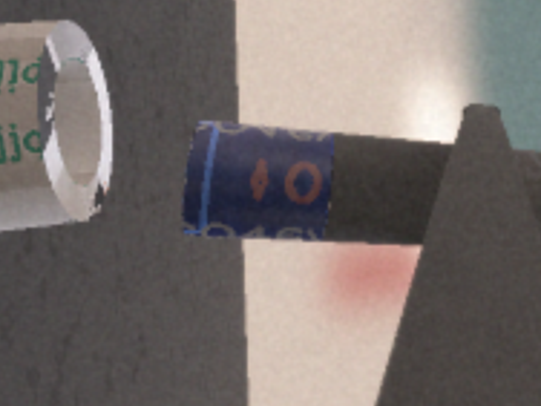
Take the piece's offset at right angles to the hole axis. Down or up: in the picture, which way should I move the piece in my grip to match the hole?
up
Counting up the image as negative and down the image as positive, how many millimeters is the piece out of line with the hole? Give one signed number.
+12.0 mm
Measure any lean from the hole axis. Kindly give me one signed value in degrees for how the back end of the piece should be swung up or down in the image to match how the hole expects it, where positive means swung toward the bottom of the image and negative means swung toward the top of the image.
-11°
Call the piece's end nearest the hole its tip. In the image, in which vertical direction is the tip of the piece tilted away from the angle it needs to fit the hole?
Up
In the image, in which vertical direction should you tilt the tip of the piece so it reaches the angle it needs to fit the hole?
Down
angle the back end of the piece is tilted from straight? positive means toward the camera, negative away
-3°
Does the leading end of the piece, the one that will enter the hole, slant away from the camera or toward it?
toward
